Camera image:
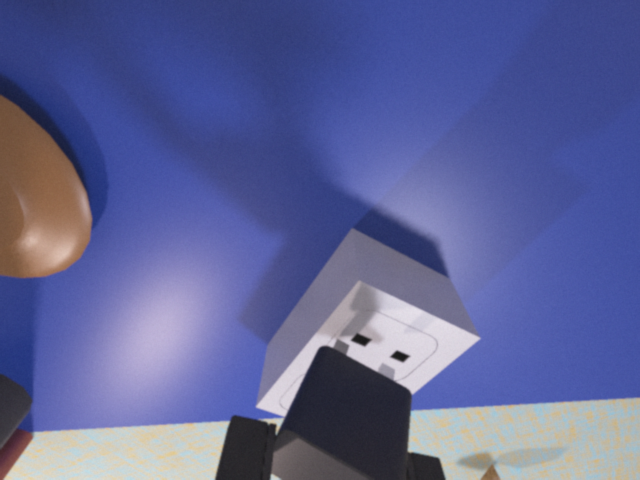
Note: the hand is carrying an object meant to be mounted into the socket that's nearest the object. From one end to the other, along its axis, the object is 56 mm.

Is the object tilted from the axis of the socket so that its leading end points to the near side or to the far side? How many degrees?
Far side, 12 degrees

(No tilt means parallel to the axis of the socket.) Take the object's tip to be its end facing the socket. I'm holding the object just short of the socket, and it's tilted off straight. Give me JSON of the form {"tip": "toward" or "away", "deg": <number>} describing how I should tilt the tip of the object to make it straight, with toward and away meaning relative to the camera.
{"tip": "toward", "deg": 12}

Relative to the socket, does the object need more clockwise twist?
Yes.

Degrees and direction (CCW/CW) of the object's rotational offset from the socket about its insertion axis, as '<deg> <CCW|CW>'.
10 CCW

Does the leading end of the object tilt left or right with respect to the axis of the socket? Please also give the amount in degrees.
Right, 15 degrees

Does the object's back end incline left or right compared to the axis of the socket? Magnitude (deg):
Left, 15 degrees

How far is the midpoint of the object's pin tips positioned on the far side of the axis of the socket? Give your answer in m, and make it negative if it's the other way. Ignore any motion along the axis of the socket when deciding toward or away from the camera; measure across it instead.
-0.0039

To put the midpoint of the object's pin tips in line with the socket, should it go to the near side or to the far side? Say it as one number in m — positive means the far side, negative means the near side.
0.0039

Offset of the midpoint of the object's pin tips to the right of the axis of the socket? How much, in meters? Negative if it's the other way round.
-0.0079

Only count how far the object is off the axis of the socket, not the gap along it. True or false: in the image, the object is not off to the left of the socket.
False
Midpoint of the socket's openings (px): [380, 348]
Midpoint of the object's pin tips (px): [364, 356]
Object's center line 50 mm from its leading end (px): [334, 463]
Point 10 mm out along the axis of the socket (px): [384, 366]
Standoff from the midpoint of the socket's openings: 0.0063 m
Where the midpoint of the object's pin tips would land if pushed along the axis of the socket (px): [362, 344]
